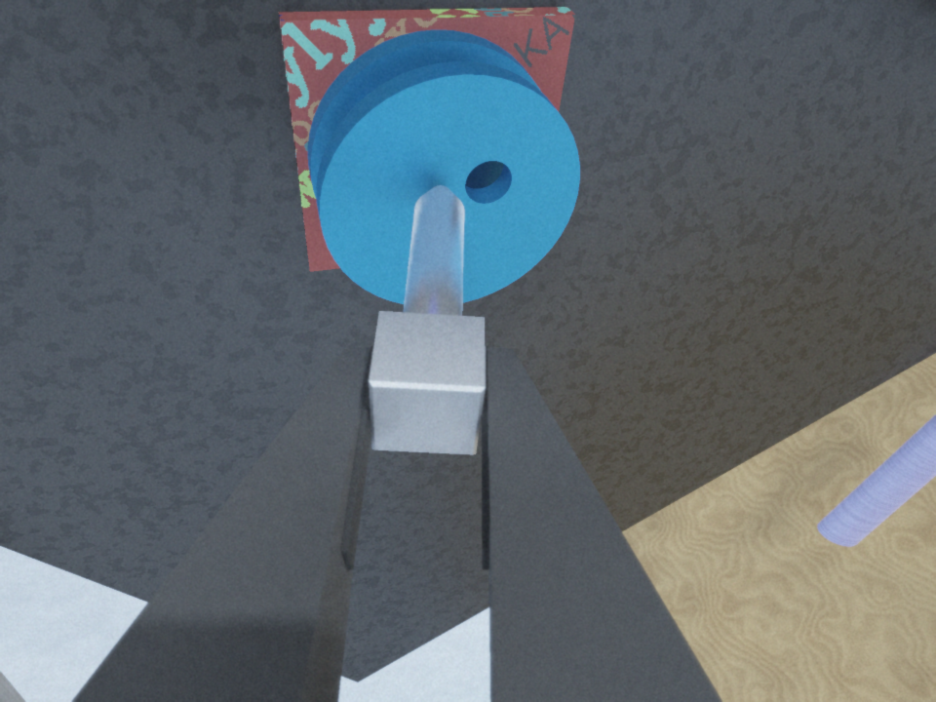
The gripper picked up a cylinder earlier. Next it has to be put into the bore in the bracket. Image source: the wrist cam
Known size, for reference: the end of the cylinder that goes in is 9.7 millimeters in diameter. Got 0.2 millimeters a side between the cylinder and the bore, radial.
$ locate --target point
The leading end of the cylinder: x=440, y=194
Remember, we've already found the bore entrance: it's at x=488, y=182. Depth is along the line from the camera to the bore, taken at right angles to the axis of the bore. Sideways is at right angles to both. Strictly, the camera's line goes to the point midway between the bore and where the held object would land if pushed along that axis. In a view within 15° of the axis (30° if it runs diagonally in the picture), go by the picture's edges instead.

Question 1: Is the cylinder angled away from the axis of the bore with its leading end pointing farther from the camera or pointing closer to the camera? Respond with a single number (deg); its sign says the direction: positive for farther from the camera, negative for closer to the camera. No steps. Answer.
6
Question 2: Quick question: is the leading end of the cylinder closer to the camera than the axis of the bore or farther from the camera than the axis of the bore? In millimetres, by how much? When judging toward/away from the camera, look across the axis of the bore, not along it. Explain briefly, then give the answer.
Leading end at x=440, y=194, bore at x=488, y=182
Gap along the axis ≈ 1.8 mm
Pushed straight in, it lands at x=438, y=190
Its miss has a component of 16.5 px closer to the camera
Scale that way ≈ 4.1 px/mm
Offset = 16.5 / 4.1 = 4.0 mm
Answer: Closer, 4.0 mm
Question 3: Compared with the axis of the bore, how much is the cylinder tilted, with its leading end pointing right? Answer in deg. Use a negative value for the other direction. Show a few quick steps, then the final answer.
Leading end at x=440, y=194
50 mm back along its center line: x=427, y=386
If it were straight, that would be at x=521, y=376
The difference has a component of 86.4 px left
At about 6.69 px/mm, that's 86.4 / 6.69 = 12.9 mm
Its rear end leans asin(12.9 / 50) = 15° that way, so its leading end points right
Answer: 15
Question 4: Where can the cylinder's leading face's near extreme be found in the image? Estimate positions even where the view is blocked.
x=436, y=186
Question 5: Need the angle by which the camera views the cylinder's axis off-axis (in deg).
34 deg
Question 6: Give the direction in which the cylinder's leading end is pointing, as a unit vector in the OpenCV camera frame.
[0.00, -0.71, 0.70]
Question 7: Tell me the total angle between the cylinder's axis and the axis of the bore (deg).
16 deg
